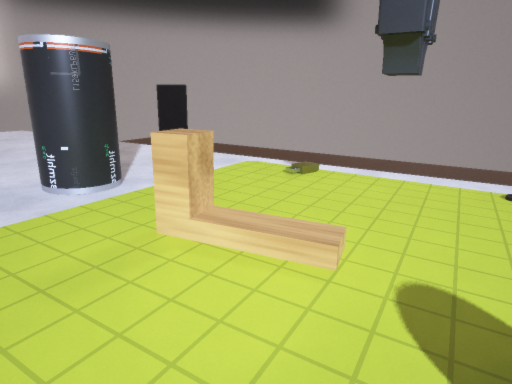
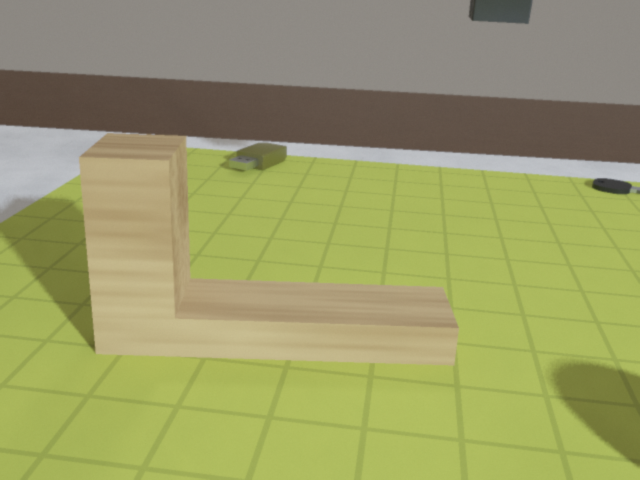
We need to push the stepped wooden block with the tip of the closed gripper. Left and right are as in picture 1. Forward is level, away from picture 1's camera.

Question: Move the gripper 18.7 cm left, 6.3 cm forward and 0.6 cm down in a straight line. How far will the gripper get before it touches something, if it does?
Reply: All the way
